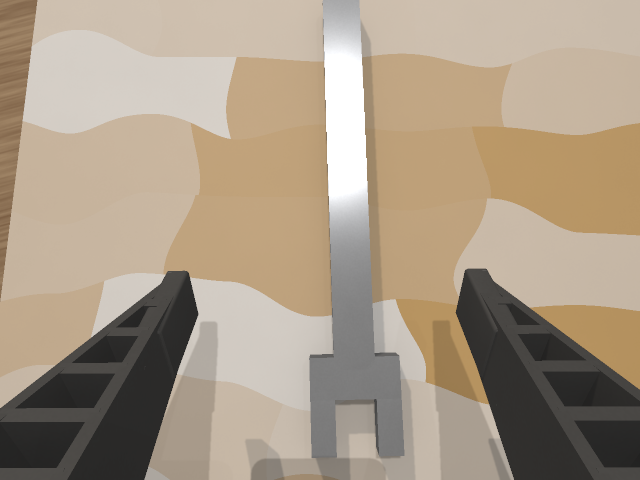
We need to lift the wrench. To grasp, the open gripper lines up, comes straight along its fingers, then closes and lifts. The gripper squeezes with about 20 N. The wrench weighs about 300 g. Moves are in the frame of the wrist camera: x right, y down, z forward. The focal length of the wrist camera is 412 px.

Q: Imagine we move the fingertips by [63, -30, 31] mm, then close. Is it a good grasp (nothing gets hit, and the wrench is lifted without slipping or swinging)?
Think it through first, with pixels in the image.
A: Open fingertips: [366, 213] and [585, 211]
Their height above the table: 11 mm
Way in: a finger hits the wrench at [363, 240].
Answer: No
